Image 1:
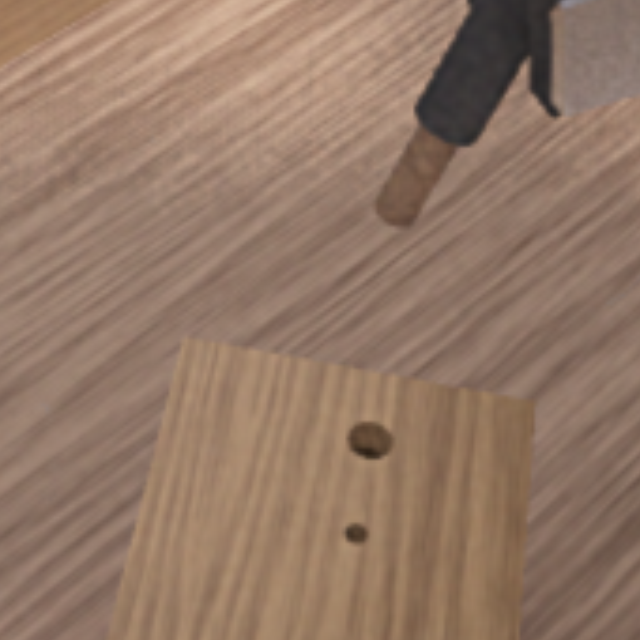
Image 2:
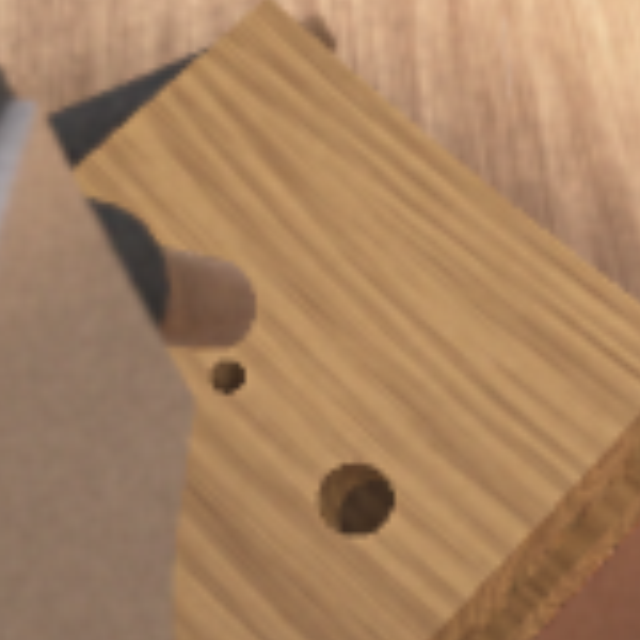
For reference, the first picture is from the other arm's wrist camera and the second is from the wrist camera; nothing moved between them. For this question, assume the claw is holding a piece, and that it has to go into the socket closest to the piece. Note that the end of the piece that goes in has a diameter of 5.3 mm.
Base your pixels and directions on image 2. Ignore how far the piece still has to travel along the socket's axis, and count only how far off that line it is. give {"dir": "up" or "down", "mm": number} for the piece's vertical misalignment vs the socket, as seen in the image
{"dir": "up", "mm": 1.5}
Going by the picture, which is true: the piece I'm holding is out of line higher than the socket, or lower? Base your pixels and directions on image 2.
higher
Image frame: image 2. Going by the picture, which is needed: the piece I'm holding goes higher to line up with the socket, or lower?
lower
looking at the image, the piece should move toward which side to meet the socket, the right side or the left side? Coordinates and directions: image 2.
the left side
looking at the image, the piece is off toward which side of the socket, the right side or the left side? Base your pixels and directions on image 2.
the right side
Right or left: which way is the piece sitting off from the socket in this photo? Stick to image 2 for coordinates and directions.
right
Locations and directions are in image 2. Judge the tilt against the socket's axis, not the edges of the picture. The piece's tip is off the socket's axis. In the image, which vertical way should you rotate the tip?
Down
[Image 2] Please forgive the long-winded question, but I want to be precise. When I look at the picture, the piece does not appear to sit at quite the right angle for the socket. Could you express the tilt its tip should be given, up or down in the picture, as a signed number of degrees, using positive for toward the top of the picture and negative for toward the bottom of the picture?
-18°
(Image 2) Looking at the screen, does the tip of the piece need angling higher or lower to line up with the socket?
Lower
